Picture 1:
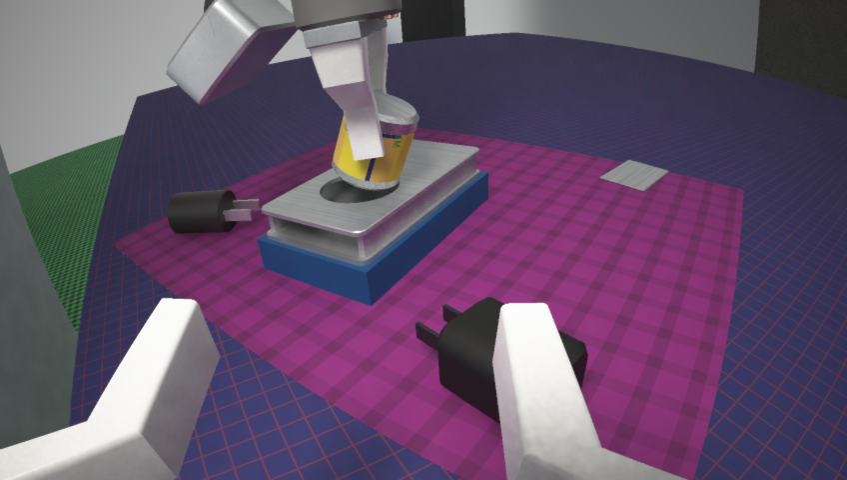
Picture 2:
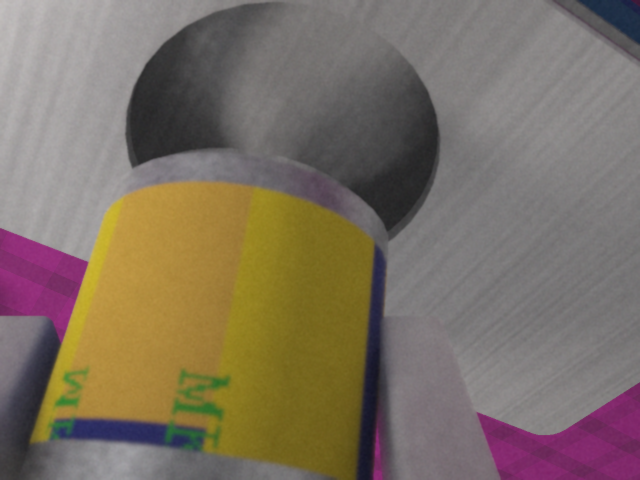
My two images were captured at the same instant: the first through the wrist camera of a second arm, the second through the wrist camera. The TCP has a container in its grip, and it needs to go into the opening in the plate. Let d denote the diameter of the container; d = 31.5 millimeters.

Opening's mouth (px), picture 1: [359, 186]
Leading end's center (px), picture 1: [364, 173]
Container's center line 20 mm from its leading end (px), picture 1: [375, 134]
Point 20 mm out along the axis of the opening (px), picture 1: [354, 145]
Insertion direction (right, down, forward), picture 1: [0.06, 0.87, 0.49]
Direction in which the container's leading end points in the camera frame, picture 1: [-0.30, 0.78, 0.55]
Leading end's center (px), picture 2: [253, 220]
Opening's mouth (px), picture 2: [283, 159]
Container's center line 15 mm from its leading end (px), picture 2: [230, 343]
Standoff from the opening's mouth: 0.007 m
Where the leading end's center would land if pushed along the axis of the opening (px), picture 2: [259, 184]
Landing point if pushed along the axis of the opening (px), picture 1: [366, 188]

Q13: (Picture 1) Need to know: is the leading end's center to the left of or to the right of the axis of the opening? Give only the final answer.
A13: Right

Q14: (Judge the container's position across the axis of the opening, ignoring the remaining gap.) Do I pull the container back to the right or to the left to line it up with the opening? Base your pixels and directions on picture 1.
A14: left

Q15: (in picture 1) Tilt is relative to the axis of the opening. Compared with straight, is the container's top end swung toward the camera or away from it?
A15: The top end is swung toward the camera.

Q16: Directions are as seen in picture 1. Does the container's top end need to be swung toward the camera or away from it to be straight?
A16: The top end needs to be swung away from the camera.

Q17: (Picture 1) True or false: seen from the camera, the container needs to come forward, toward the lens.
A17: False

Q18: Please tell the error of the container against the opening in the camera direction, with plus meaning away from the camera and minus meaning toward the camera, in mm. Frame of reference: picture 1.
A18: -4 mm

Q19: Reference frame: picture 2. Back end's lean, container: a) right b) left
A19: b

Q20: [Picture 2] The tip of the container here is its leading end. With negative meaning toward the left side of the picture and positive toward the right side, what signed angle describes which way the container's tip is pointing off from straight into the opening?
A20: +2°
